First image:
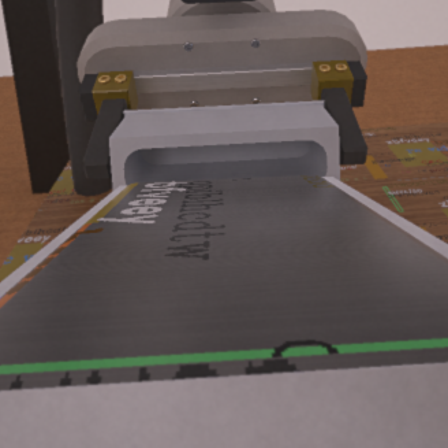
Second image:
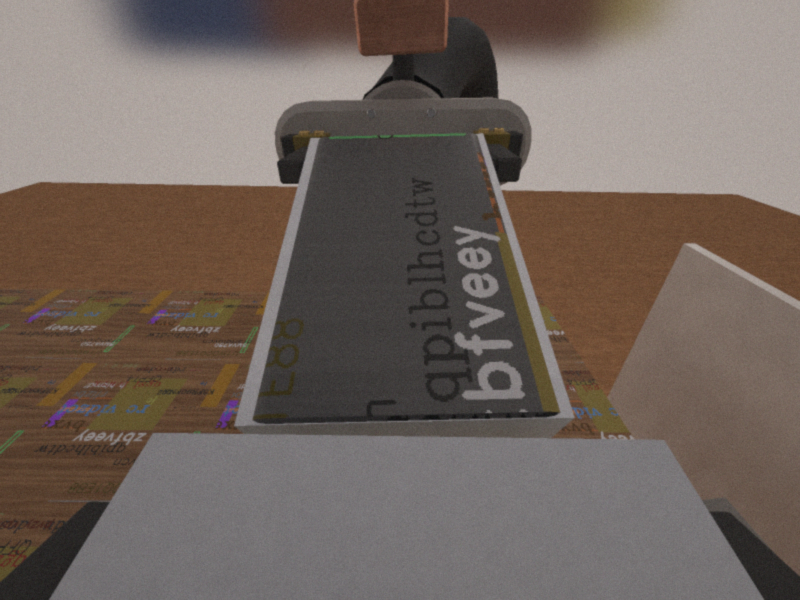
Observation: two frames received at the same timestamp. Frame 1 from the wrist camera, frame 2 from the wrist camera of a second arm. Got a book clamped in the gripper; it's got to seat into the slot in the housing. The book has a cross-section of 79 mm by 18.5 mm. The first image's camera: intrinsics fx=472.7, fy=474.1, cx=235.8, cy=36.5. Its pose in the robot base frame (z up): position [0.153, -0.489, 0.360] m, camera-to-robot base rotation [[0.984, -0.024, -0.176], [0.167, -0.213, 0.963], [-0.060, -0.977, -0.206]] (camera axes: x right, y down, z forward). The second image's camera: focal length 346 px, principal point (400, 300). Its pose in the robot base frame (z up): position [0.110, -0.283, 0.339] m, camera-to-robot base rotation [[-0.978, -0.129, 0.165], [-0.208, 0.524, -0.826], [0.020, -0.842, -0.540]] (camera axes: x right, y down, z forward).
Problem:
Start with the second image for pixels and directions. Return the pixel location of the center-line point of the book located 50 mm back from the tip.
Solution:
(402, 279)
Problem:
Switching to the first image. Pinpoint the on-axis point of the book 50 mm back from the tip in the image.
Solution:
(230, 243)
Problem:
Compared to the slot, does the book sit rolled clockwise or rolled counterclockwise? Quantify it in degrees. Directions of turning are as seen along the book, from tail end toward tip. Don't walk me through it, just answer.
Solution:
Clockwise, 1°
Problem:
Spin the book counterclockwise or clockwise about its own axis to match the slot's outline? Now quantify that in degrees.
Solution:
Counterclockwise, 1°
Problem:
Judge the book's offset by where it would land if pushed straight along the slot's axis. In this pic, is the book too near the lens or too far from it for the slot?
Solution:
Too far
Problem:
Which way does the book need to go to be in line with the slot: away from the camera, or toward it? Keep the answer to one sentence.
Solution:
It needs to go toward the camera.
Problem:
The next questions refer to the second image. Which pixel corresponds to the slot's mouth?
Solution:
(405, 475)
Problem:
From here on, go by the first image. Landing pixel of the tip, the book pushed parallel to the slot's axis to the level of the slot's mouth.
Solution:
(226, 187)
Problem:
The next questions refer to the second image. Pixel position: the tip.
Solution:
(406, 432)
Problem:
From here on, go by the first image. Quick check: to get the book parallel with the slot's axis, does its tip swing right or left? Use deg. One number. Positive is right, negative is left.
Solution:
1
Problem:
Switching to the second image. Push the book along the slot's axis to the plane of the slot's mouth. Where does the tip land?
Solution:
(406, 492)
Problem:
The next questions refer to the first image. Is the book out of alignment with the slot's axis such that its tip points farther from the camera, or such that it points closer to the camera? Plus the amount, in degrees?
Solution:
Farther, 15°
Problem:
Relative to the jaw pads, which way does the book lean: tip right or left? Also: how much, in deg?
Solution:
Left, 2°
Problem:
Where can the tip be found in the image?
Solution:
(226, 204)
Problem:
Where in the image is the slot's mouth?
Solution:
(226, 168)
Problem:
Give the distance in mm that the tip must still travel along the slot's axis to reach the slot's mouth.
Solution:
14.2 mm
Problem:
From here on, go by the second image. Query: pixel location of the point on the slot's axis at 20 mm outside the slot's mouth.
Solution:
(405, 393)
